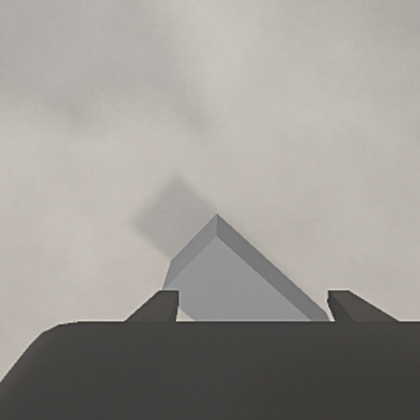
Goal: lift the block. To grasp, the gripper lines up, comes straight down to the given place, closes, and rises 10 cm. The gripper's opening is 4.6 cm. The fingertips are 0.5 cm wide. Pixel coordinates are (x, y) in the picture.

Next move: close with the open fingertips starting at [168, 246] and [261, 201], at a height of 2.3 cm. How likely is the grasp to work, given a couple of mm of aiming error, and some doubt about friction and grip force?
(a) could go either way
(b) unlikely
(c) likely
b
